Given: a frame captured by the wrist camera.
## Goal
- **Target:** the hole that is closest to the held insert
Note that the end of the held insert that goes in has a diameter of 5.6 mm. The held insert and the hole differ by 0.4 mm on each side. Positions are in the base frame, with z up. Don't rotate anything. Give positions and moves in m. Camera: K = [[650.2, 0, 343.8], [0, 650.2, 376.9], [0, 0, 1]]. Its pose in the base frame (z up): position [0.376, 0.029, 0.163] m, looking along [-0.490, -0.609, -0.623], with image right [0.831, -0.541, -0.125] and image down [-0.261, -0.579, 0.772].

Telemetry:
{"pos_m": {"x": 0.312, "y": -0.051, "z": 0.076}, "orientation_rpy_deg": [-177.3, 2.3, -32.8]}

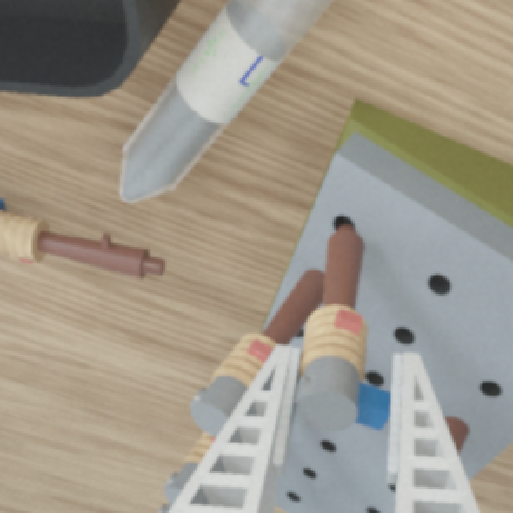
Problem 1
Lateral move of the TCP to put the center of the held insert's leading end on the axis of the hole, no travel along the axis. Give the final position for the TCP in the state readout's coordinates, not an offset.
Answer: {"x": 0.312, "y": -0.049, "z": 0.075}
